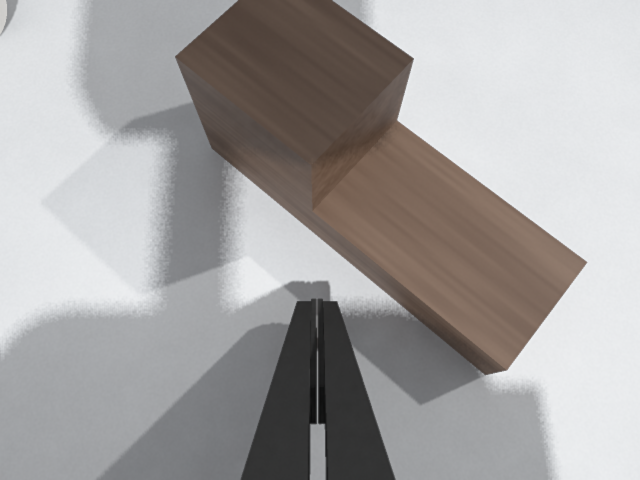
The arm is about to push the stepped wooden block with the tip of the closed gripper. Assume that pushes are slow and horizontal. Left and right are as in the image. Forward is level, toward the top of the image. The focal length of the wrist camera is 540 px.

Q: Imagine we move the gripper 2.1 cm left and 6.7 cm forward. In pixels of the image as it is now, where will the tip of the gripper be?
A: (239, 61)

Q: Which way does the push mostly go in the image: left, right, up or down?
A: up

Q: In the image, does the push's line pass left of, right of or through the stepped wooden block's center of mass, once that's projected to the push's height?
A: Left of it

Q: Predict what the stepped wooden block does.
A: It slides, and turns clockwise by about 20° (seen from above).

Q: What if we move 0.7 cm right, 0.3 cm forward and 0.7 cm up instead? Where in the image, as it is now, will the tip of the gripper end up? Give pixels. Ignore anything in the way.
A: (348, 294)

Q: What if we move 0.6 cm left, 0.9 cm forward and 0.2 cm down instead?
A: (292, 280)
